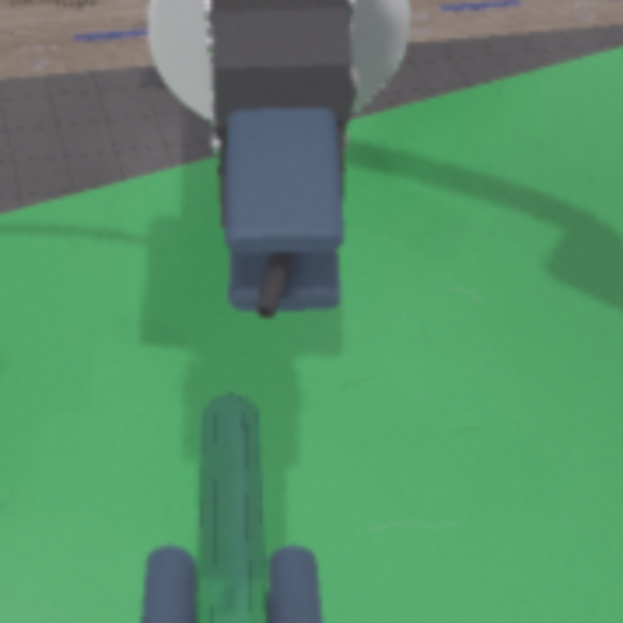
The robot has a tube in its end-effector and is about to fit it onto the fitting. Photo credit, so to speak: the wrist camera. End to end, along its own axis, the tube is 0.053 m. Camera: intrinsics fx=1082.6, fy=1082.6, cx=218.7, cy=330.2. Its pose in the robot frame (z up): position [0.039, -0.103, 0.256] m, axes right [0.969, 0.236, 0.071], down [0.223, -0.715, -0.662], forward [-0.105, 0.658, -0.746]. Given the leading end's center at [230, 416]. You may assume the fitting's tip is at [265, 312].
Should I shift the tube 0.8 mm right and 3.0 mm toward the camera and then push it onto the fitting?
No. That move goes the wrong way. Tilt the tube's back end 10° left and 21° away from the camera, pivoting on its leading end. Shift the tube 0.8 mm right and 3.0 mm away from the camera. Then slide it straight on.

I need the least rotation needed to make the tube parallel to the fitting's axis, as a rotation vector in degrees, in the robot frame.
[20, 1, -12]

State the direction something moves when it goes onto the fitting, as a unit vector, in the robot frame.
[0.00, 1.00, 0.06]

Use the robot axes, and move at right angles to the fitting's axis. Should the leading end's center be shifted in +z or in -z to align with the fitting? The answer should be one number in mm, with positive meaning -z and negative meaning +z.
+3.0

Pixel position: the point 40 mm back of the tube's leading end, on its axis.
[231, 600]

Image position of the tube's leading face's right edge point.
[258, 422]

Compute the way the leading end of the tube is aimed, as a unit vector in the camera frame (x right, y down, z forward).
[0.01, -0.53, 0.85]

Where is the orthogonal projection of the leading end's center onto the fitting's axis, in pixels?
[232, 427]

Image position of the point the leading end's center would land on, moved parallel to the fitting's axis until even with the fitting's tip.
[264, 301]

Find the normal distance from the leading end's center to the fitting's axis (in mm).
3.1 mm
